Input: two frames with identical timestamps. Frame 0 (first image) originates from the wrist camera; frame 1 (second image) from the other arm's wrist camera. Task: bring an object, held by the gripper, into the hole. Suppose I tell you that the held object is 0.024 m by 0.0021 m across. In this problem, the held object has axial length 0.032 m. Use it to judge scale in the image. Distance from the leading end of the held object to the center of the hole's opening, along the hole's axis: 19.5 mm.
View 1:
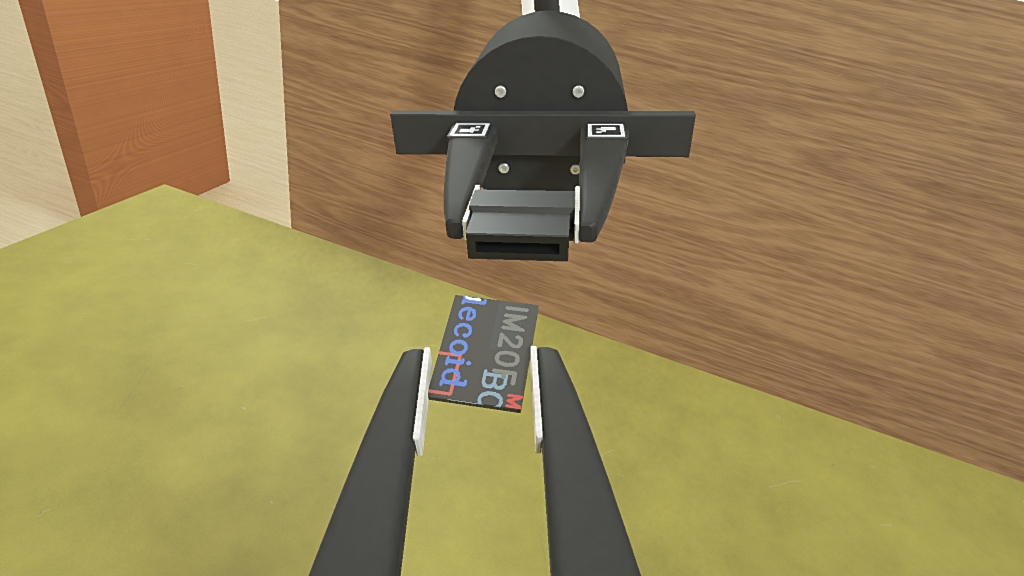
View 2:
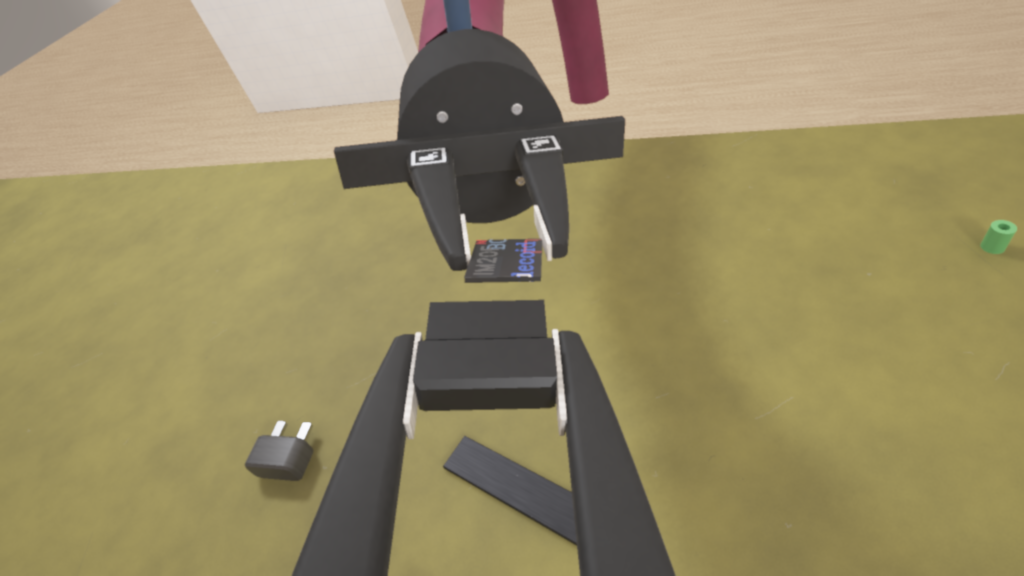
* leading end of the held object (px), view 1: (496, 301)
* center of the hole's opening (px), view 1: (517, 247)
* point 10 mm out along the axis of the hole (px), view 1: (513, 265)
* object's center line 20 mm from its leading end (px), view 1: (482, 363)
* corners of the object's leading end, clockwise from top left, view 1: (455, 294), (538, 304), (538, 308), (456, 298)
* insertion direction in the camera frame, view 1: [0.11, -0.58, 0.81]
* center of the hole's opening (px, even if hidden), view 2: (487, 311)
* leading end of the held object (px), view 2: (502, 279)
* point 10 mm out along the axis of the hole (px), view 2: (488, 286)
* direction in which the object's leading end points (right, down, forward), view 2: [-0.06, 0.44, -0.89]
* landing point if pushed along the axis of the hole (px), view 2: (502, 326)
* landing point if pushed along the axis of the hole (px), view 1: (504, 264)
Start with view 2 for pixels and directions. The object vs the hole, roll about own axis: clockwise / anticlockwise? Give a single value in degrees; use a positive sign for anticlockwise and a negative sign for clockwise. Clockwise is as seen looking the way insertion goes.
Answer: -3
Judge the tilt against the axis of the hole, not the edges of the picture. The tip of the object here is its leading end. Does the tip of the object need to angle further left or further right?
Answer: Further right
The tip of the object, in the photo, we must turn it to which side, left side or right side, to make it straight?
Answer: right
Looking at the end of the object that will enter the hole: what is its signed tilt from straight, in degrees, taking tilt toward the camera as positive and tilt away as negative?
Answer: 18°
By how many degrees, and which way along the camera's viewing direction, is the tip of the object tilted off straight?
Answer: 18° toward the camera
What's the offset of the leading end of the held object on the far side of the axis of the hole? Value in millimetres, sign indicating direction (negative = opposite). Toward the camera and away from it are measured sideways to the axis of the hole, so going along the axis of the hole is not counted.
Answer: 6
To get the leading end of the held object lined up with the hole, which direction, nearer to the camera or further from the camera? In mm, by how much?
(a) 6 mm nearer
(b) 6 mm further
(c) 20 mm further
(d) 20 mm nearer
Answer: a
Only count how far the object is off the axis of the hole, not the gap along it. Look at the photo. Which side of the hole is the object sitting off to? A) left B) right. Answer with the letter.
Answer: B
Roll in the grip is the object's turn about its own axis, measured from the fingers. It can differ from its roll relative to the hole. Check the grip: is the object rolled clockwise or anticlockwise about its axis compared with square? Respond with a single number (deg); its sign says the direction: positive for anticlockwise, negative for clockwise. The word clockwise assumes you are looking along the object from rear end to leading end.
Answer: 2
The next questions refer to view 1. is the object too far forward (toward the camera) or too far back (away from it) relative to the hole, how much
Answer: too far back, 7 mm
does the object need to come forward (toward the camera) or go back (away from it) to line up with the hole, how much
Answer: forward, 7 mm
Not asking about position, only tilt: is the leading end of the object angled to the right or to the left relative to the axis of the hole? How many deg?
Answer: 1 degree right
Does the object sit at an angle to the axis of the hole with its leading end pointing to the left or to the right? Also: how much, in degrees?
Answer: 1 degree right
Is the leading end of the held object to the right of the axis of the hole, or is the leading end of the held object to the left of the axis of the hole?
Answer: left
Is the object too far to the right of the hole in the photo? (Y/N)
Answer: N
